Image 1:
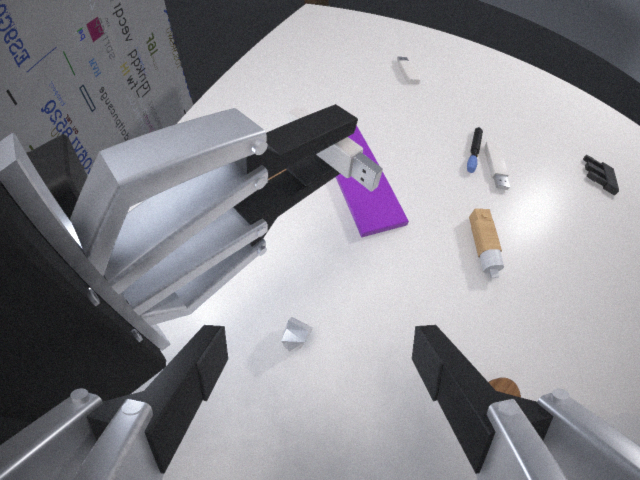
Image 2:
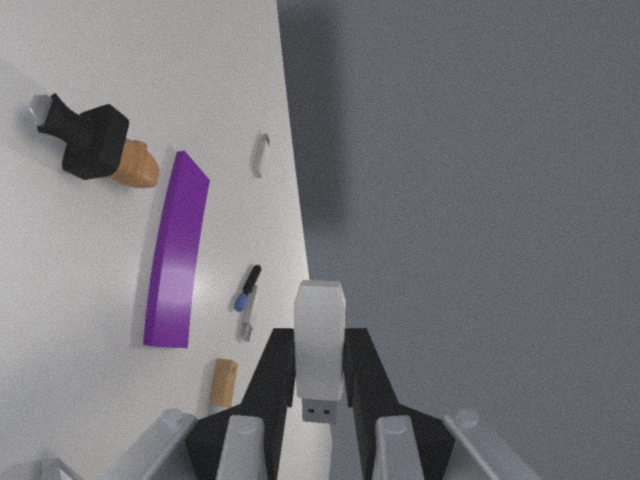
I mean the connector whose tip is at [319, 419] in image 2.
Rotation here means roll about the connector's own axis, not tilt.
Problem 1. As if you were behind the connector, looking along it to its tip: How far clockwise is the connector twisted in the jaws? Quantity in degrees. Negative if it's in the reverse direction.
+7.4
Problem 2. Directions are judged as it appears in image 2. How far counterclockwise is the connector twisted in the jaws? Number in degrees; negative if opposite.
-7.4
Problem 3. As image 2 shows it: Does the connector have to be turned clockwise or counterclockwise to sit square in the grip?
counterclockwise
